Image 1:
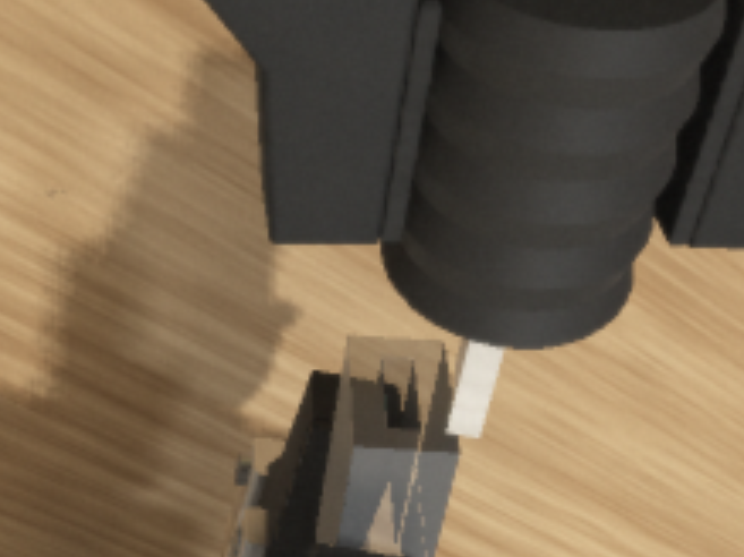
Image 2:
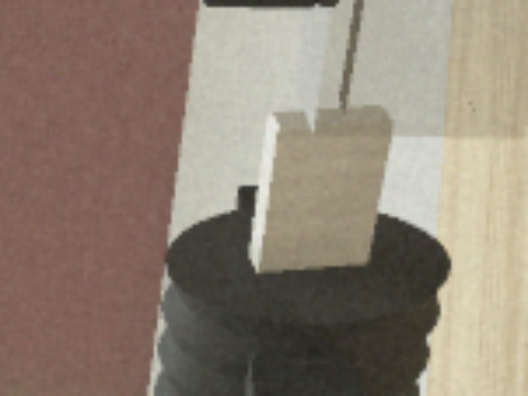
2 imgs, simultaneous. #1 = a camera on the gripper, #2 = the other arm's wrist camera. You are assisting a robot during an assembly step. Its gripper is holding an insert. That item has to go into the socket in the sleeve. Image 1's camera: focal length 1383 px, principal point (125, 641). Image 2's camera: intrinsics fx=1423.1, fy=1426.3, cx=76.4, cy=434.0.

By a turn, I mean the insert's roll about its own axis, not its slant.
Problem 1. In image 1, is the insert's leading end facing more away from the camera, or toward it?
Away
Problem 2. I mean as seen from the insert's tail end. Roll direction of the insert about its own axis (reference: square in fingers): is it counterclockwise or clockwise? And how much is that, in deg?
Clockwise, 13.9°
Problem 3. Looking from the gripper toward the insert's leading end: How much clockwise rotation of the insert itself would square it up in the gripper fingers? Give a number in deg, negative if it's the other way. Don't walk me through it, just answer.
-13.9
